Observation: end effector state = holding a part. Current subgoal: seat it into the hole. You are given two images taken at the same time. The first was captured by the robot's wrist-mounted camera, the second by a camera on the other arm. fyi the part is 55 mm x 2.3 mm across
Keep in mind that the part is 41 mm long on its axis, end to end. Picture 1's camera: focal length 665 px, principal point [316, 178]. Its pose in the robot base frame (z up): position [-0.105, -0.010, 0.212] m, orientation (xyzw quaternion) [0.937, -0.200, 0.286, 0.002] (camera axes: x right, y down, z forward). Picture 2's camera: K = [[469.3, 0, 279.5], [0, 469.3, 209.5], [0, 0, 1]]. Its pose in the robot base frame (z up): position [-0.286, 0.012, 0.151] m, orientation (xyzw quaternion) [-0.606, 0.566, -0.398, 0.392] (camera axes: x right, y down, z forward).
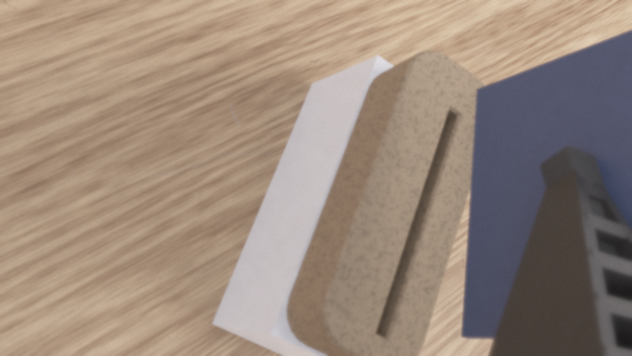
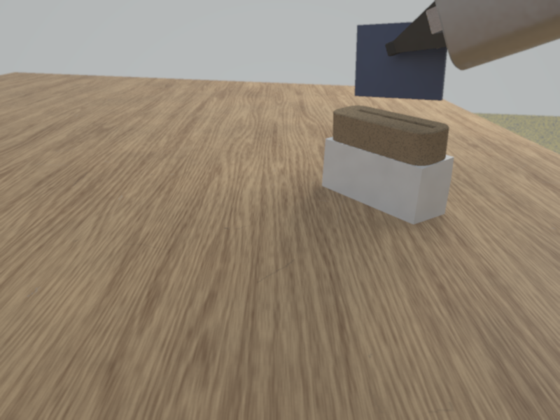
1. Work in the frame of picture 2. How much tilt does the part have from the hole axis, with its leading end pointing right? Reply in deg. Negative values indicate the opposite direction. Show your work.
Leading end at [395, 98]
30 mm back along its center line: [399, 43]
If it were straight, that would be at [399, 44]
The difference has a component of 0.2 px left
At about 1.84 px/mm, that's 0.2 / 1.84 = 0.1 mm
Its back end leans asin(0.1 / 30) = 0° that way
So: 0

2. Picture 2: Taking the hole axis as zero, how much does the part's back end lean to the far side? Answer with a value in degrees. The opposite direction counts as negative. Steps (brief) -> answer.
If it were straight, the part would be seen about 78° from end-on
It's seen about 85° from end-on
Its back end leans 85 - 78 = 7° to the far side, so its leading end points to the near side
So: 7

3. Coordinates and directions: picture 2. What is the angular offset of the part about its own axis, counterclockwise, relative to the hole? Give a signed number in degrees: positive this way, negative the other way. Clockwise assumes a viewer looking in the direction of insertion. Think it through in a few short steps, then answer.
Across its leading end, its midline runs from [355, 96] to [441, 100]
Matched to the hole, that would run from [361, 95] to [436, 101]
So it's rolled about 12° counterclockwise
So: 12

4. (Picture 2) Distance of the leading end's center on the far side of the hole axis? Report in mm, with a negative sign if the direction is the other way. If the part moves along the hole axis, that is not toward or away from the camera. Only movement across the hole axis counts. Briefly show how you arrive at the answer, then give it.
Picture 2: leading end at [395, 98], hole at [393, 117]
Picture 1: leading end at [472, 207], hole at [420, 216]
Let g be the gap along the axis, d the offset away from picture 2's camera, and s the offset to the right in picture 2
s ≈ 0.5 mm
In picture 2 it looks 11.3 mm out along the axis: 0.97 g + 0.25 d = 11.3
In picture 1 it looks 11.1 mm out along the axis: 0.6 g + 0.8 d + 0.08 s = 11.1
Solving: g = 10.0 mm, d = 6.3 mm
So: 6.3
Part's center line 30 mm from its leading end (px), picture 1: [599, 182]
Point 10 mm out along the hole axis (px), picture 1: [449, 211]
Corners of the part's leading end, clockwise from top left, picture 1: [476, 89], [483, 93], [468, 338], [460, 336]
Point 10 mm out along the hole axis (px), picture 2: [394, 100]
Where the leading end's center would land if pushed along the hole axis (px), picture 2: [394, 115]
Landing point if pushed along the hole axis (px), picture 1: [443, 212]

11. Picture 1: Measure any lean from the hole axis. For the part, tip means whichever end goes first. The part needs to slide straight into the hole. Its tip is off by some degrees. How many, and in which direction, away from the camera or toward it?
7 degrees, toward the camera.

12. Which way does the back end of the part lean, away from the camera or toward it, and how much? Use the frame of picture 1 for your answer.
Away from the camera, 7 degrees.
